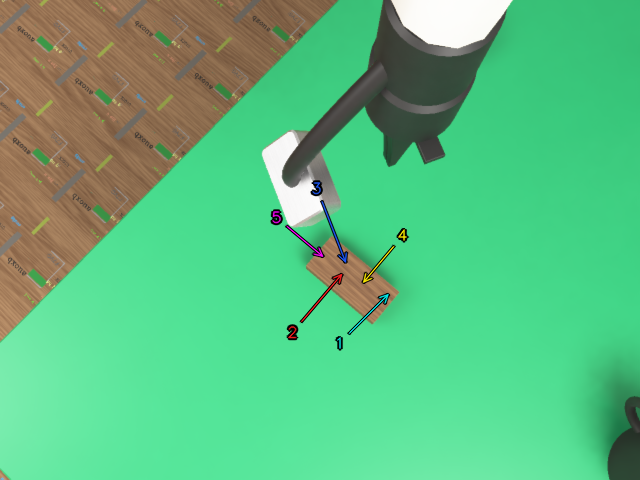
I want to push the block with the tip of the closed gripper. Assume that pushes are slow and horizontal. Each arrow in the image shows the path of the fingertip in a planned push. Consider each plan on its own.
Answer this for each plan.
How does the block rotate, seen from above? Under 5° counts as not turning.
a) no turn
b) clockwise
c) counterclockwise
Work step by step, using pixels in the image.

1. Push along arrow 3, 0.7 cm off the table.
Center of mass: (351, 280)
Path: (322, 201) to (345, 261)
Looking along the push, its line passes 0.1 cm left of the center of mass.
The fingertip meets that side 61° from head-on, so it slides along it, and the force ends up right of the center of mass.
That turns it counterclockwise.
Answer: c

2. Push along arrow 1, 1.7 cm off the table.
Center of mass: (351, 280)
Path: (349, 333) to (387, 294)
Looking along the push, its line passes 3.7 cm right of the center of mass.
Pushing on the right turns it counterclockwise.
Answer: c
